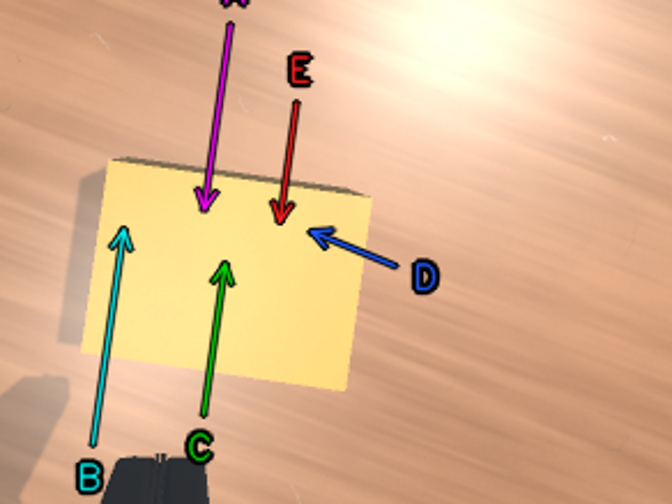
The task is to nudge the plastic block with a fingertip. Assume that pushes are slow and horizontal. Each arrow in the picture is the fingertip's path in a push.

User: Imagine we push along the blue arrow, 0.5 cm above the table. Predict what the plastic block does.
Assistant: It slides, and turns counterclockwise by about 5° (seen from above).
